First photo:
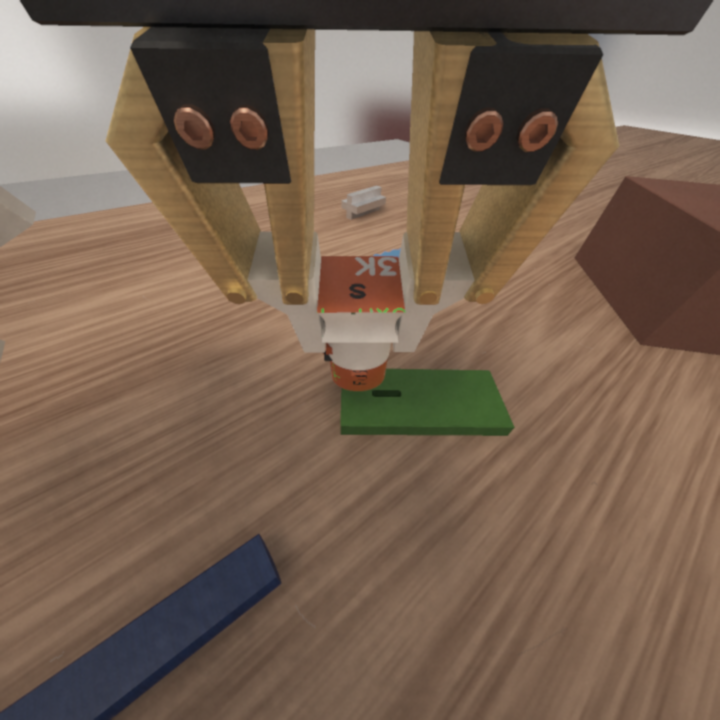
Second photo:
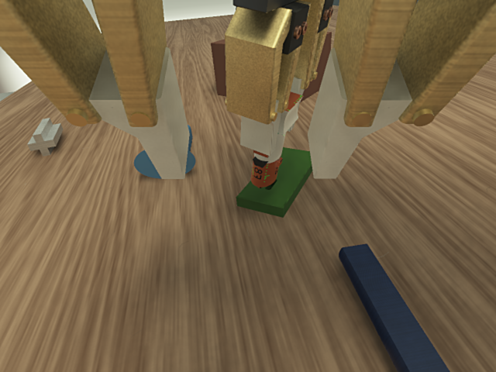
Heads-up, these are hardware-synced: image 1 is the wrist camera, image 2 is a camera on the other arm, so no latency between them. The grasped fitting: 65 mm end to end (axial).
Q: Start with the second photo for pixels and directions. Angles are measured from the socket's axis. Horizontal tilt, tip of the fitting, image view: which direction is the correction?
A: Right

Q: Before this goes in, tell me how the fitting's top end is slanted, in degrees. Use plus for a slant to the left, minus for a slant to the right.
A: -10°

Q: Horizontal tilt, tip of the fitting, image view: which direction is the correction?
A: Right

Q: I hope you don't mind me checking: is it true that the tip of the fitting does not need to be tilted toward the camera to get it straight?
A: No

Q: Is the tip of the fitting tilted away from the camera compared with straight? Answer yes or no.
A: yes

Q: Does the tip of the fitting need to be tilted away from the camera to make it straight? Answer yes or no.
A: no

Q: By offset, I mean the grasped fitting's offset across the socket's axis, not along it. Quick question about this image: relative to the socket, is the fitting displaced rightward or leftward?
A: It's displaced leftward.

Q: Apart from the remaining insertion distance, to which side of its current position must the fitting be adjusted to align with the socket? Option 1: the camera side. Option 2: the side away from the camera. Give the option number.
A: 2
